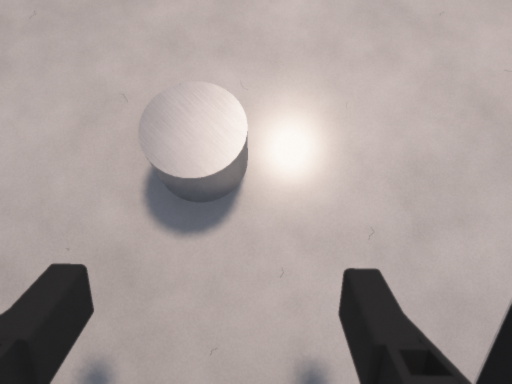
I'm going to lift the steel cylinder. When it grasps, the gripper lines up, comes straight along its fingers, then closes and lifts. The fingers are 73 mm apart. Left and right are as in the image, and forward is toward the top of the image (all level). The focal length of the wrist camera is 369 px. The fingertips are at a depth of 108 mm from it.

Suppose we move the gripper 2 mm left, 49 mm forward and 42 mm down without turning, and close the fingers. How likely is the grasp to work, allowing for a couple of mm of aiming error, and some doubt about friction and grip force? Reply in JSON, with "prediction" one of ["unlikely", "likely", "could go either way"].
{"prediction": "could go either way"}

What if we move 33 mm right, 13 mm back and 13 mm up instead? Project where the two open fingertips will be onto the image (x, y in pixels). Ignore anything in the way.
[197, 340] and [489, 344]

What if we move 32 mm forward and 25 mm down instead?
[129, 208] and [319, 211]

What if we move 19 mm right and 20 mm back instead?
[148, 364] and [412, 367]

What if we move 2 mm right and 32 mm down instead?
[130, 295] and [325, 298]

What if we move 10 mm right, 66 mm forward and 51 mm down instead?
[175, 156] and [327, 159]
